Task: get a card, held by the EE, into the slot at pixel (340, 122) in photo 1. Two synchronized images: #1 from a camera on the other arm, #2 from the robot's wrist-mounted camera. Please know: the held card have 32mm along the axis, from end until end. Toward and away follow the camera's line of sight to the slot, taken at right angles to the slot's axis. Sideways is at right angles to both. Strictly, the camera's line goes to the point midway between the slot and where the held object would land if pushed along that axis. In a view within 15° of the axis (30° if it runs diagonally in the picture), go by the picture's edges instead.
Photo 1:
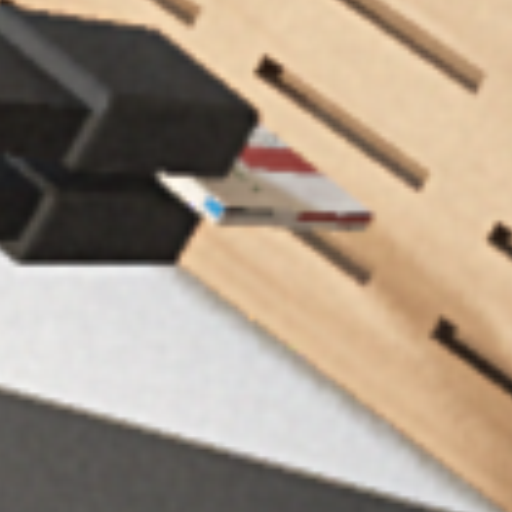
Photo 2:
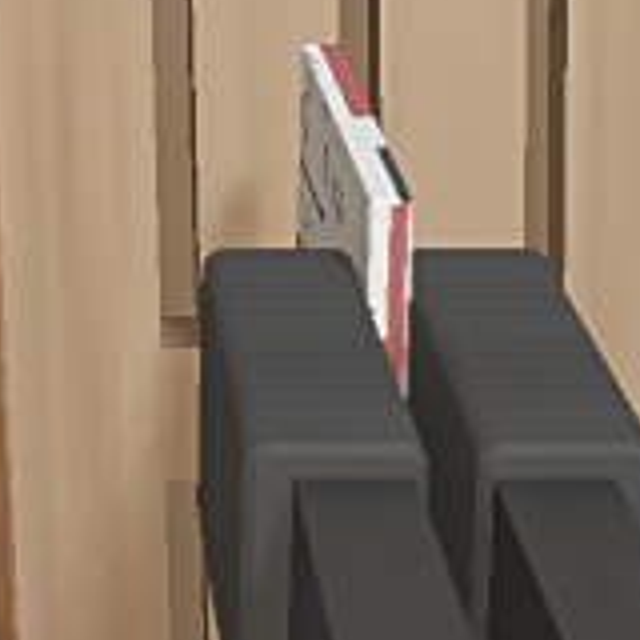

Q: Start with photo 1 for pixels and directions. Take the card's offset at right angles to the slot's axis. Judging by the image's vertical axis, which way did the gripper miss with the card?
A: Down
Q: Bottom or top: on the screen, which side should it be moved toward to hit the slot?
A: top
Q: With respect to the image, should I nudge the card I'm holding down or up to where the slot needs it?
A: up
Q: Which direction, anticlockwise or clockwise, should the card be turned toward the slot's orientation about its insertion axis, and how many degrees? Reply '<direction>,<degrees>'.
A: anticlockwise,2.4
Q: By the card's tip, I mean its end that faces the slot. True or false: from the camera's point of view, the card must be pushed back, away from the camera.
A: False
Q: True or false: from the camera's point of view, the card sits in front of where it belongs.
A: False
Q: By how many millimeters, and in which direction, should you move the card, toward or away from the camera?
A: 1 mm toward the camera
